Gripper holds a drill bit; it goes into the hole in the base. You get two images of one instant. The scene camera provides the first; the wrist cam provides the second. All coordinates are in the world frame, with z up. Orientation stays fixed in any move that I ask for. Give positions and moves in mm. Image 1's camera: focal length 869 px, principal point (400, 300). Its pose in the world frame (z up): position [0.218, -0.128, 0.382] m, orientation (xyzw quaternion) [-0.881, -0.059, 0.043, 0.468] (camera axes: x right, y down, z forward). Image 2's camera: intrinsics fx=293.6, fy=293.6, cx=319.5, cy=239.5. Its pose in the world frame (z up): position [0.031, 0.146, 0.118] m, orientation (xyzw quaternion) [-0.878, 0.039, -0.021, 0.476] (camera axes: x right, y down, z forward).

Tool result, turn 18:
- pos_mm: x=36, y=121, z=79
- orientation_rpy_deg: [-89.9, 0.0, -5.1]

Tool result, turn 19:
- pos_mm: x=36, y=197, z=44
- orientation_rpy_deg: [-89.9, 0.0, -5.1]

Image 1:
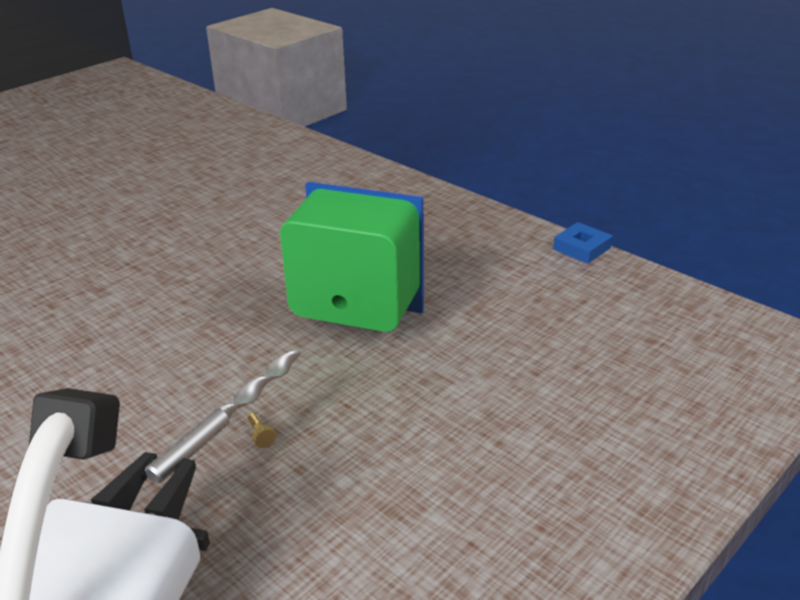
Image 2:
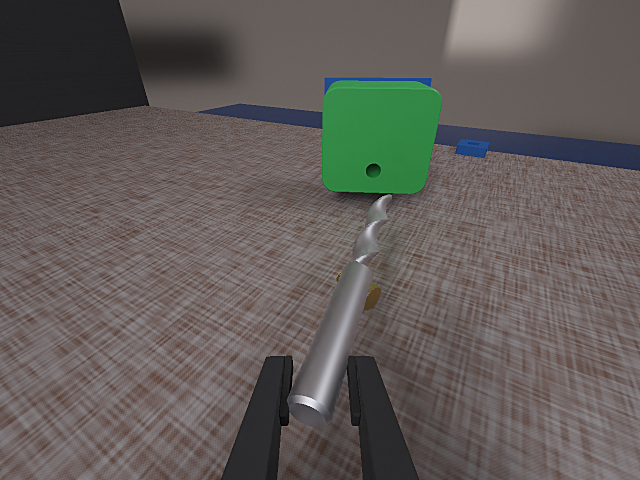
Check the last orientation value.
[-89.9, 0.0, -5.1]
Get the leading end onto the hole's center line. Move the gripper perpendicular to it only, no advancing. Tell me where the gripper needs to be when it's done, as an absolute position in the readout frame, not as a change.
x=36, y=197, z=35
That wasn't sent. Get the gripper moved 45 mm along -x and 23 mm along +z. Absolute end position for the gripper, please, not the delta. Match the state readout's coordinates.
x=-9, y=197, z=67
